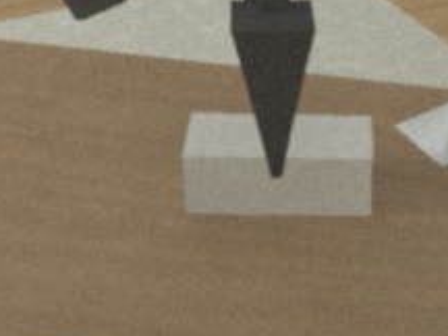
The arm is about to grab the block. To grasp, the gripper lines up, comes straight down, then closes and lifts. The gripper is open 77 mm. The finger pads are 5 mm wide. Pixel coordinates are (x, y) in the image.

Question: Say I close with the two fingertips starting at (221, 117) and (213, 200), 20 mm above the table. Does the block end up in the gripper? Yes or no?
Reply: Yes
